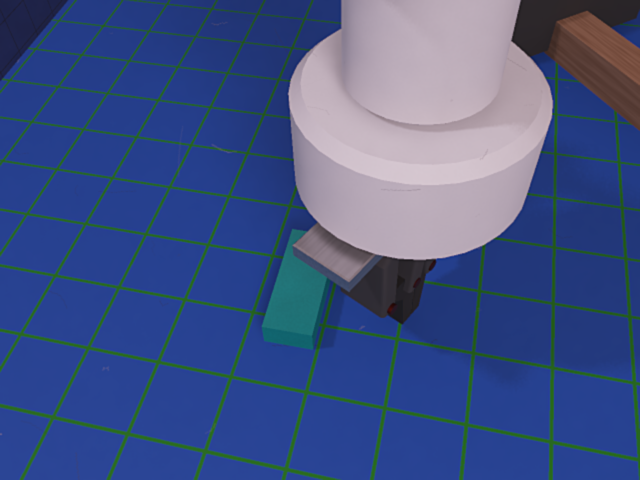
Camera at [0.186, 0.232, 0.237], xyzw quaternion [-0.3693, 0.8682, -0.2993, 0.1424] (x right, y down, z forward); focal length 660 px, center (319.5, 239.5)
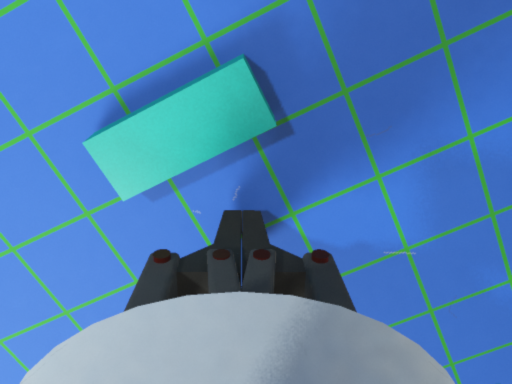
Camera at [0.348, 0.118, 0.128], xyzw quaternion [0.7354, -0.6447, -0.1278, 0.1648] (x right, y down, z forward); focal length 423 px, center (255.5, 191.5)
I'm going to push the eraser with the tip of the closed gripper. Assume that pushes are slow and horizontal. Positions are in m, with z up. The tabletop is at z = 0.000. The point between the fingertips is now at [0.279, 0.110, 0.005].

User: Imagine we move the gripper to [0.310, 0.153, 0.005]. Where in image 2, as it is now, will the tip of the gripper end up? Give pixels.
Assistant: [112, 126]

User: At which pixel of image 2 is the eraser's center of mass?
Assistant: [181, 129]

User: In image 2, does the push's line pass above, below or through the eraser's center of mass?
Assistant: Below it

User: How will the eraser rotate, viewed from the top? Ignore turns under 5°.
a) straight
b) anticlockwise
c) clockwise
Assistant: c
